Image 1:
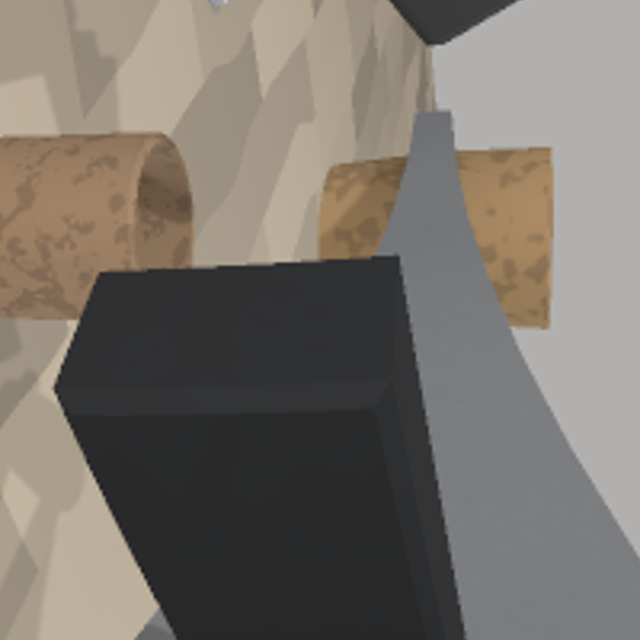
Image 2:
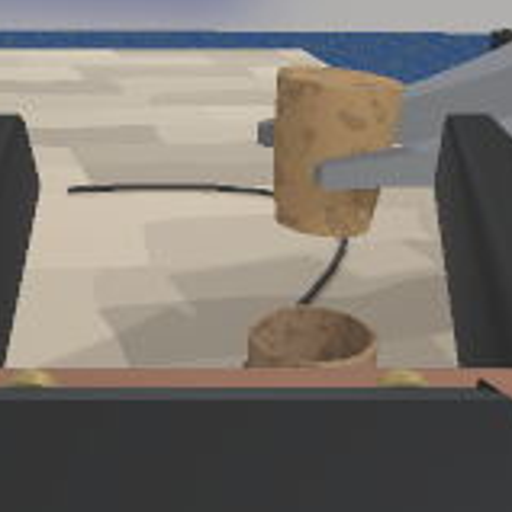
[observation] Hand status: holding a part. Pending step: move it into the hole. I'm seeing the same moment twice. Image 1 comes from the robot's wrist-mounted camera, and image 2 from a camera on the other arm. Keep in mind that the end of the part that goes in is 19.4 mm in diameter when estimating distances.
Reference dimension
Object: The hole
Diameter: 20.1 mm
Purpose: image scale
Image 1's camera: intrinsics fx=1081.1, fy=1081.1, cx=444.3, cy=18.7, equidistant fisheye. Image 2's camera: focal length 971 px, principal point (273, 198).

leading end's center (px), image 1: (334, 233)
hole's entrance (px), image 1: (166, 227)
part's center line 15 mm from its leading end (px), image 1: (464, 236)
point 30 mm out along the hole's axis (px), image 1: (417, 220)
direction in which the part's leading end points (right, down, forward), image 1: [-0.99, 0.00, 0.12]
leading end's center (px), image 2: (322, 221)
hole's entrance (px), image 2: (313, 332)
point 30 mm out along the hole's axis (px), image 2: (327, 169)
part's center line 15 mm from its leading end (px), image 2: (333, 135)
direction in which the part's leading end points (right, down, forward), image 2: [-0.11, 0.95, 0.28]
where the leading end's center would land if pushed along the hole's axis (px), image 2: (312, 329)
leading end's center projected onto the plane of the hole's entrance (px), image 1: (167, 236)
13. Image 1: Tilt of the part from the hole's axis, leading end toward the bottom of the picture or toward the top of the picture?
up
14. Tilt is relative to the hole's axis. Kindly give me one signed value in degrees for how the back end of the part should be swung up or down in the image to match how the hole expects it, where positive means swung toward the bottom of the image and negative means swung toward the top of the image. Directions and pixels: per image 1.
-4°
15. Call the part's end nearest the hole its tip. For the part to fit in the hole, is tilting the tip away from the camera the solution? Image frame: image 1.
No
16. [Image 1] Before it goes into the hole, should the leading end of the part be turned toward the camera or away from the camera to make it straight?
toward
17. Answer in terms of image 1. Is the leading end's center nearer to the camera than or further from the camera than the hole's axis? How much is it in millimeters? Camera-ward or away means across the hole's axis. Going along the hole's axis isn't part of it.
0.4 mm further
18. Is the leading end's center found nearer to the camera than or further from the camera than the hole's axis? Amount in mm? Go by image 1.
0.4 mm further
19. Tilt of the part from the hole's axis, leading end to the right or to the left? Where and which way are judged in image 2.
left
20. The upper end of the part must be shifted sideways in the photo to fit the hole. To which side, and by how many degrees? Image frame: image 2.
Left, 3°
